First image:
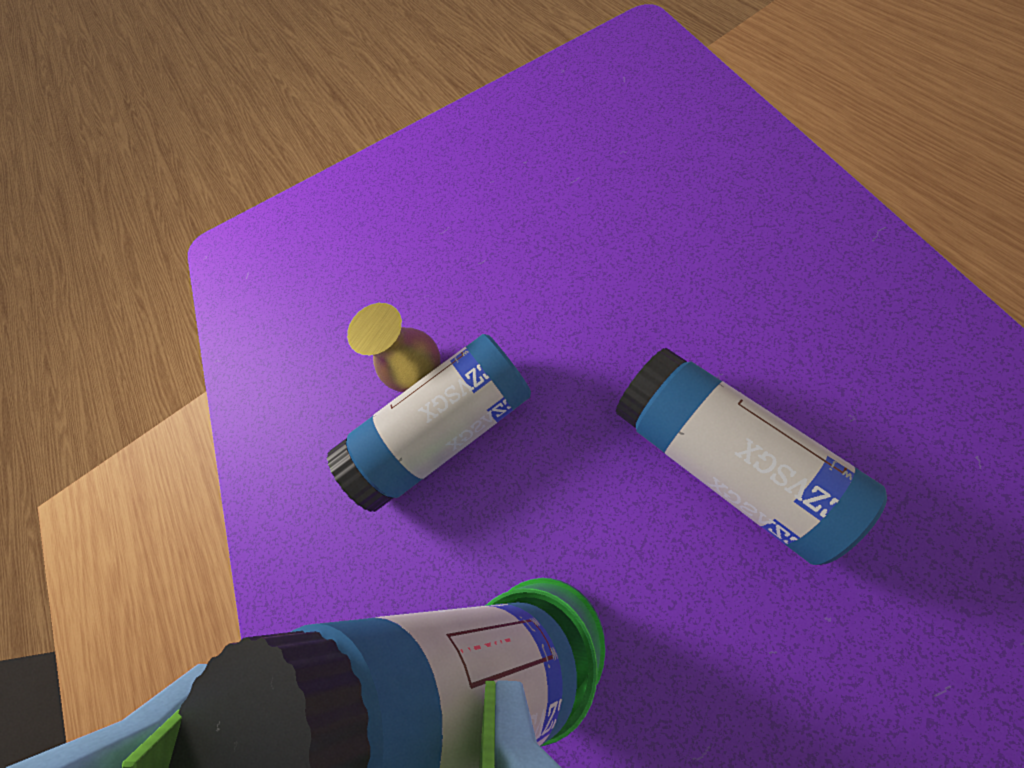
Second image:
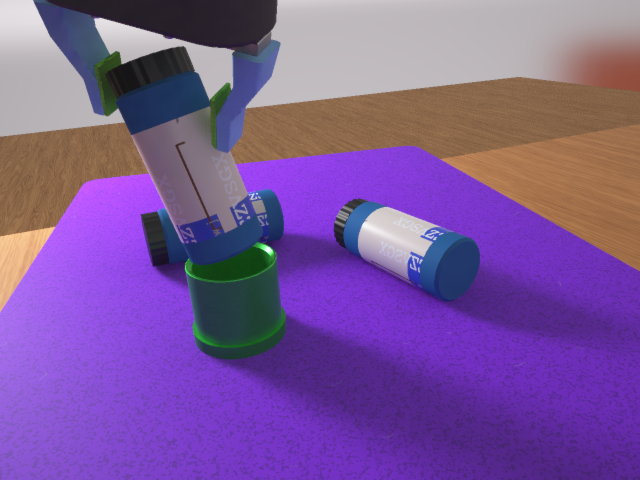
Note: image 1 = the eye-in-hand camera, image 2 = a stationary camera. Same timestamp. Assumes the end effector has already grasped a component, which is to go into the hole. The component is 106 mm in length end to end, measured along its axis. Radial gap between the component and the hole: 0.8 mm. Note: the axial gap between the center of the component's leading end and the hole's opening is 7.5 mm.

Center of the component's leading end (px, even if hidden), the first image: [522, 668]
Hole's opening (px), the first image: [527, 663]
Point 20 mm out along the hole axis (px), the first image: [517, 676]
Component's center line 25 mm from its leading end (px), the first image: [485, 682]
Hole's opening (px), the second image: [231, 259]
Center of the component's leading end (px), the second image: [228, 247]
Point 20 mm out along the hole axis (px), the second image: [226, 227]
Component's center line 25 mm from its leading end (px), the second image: [210, 208]
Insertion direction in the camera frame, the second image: [0.05, 0.91, 0.42]
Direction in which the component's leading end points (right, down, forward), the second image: [0.33, 0.89, 0.32]
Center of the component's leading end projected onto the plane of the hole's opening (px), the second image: [230, 259]
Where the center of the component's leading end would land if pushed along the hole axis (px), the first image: [526, 664]

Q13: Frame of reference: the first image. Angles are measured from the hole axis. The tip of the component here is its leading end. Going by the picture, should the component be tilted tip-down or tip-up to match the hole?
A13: tip-up

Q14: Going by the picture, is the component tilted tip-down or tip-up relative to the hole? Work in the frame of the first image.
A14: tip-down

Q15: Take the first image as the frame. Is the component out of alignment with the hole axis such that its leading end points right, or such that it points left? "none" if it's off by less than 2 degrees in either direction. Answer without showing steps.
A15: Right

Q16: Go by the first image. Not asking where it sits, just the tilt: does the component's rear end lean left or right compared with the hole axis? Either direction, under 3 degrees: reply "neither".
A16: Left

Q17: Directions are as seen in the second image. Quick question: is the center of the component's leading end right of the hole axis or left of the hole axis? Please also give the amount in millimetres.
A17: Left, 0.7 mm
